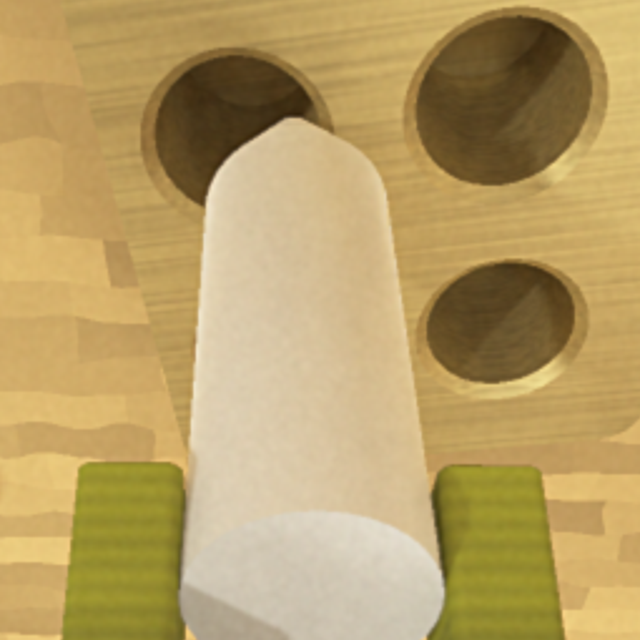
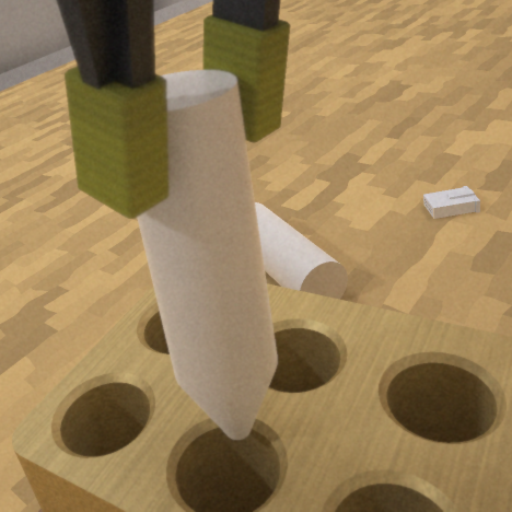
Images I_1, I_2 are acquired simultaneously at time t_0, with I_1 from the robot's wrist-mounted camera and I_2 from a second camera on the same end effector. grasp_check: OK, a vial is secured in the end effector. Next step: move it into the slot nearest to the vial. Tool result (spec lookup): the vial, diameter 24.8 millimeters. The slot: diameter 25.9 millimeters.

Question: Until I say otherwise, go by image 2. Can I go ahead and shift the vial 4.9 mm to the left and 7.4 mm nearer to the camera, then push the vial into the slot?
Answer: Yes. It's already straight, so go ahead.
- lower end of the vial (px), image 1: [293, 137]
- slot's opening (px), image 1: [237, 146]
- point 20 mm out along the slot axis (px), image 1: [230, 216]
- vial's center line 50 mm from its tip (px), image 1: [301, 341]
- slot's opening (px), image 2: [225, 463]
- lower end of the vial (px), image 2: [238, 429]
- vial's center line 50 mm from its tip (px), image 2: [206, 264]
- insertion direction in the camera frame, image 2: [0.20, 0.88, 0.43]
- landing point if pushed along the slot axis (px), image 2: [239, 434]
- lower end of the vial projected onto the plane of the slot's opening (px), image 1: [293, 132]
